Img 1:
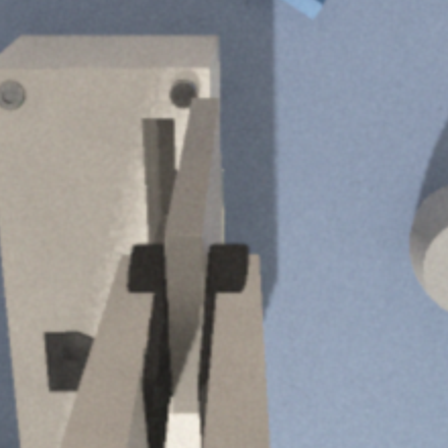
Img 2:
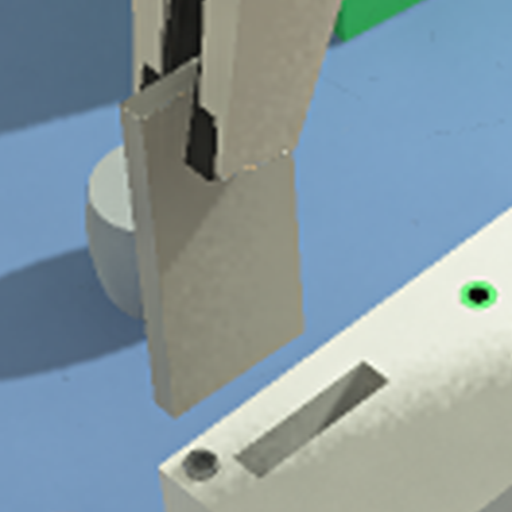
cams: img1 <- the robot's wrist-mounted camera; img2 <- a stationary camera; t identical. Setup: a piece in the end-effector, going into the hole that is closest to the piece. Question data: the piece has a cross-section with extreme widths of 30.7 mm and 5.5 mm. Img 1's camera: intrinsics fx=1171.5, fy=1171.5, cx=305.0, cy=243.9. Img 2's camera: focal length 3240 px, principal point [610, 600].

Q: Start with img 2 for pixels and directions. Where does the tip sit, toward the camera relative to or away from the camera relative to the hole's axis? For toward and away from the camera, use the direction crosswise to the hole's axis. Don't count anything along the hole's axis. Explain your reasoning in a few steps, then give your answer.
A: Img 2: tip at [230, 367], hole at [312, 418]
Img 1: tip at [207, 168], hole at [161, 189]
Let g be the gap along the axis, d the offset away from img 2's camera, and s the offset to the right in img 2
s ≈ -13.5 mm
In img 2 it looks 10.5 mm out along the axis: 0.63 g + 0.77 d + 0.01 s = 10.5
In img 1 it looks 7.8 mm across the axis (right is positive): 0.95 d - 0.31 s = 7.8
Solving: g = 12.2 mm, d = 3.8 mm
Answer: away

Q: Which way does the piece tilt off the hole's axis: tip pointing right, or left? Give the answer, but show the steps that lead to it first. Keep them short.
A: Tip at [230, 367]
30 mm back along its center line: [219, 250]
If it were straight, that would be at [215, 255]
The difference has a component of 4.6 px right
At about 5.87 px/mm, that's 4.6 / 5.87 = 0.8 mm
Its rear end leans asin(0.8 / 30) = 2° that way, so its tip points left
Answer: left

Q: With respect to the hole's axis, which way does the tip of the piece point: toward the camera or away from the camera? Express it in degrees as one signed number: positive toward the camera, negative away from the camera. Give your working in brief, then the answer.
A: If it were straight, the piece would be seen about 40° from end-on
It's seen about 43° from end-on
Its rear end leans 43 - 40 = 3° away from the camera, so its tip points toward the camera
Answer: 3
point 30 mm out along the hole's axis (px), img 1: [146, 236]
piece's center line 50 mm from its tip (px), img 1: [194, 267]
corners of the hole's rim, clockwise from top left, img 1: [141, 118], [174, 118], [180, 257], [148, 257]
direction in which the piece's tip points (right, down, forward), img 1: [-0.03, -0.40, 0.92]
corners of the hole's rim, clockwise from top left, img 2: [232, 457], [363, 360], [390, 381], [259, 479]
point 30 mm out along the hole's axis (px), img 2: [301, 311]
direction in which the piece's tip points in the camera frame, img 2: [-0.03, 0.62, 0.78]
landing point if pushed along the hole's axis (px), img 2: [236, 410]
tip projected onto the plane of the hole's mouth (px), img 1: [211, 152]

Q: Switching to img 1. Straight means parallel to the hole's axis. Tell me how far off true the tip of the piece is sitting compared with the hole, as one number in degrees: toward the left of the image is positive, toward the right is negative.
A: 2°

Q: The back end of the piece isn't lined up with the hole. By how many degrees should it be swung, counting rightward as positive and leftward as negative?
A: -2°

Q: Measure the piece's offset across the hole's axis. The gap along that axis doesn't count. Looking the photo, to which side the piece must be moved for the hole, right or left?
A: Left

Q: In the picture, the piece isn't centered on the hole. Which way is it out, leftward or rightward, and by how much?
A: Rightward, 8.4 mm
